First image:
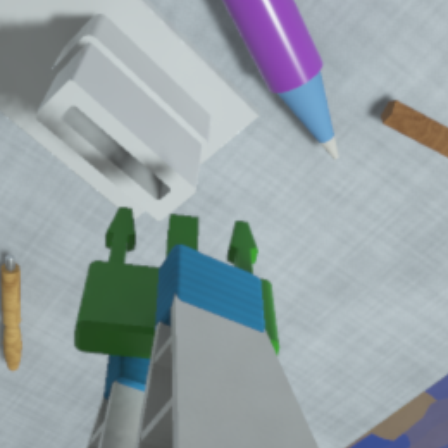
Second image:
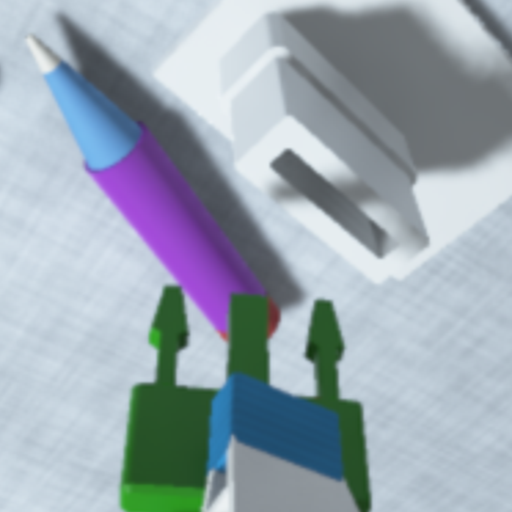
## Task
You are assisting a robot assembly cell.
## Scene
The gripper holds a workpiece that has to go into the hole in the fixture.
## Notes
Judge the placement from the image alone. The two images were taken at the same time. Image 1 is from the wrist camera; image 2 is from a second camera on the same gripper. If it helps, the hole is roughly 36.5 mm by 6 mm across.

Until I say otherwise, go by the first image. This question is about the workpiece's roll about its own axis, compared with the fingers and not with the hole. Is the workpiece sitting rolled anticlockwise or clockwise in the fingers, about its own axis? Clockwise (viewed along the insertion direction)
Anticlockwise
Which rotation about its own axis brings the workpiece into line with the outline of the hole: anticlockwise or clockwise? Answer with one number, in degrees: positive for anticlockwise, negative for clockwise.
-37
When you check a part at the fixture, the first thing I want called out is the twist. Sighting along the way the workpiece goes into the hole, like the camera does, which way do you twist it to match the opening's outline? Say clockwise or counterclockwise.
clockwise
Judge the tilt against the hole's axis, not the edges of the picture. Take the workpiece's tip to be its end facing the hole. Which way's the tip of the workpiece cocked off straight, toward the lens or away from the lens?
Away
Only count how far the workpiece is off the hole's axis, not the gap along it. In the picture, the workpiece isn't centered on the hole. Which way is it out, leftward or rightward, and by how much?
Rightward, 20.6 mm
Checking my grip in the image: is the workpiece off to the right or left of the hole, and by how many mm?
Right, 20.6 mm
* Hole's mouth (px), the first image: (117, 154)
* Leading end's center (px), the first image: (183, 222)
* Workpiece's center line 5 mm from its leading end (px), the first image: (182, 233)
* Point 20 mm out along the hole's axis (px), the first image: (105, 193)
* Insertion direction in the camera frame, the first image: [0.06, -0.61, 0.79]
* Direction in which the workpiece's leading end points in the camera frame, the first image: [-0.01, -0.56, 0.83]
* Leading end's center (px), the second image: (247, 301)
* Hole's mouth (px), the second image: (337, 206)
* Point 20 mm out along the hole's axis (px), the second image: (349, 264)
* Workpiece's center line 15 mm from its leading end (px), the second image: (247, 360)
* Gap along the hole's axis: 30.8 mm
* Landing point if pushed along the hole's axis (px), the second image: (239, 208)
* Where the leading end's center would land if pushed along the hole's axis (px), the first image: (193, 159)
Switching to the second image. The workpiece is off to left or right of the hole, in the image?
Left
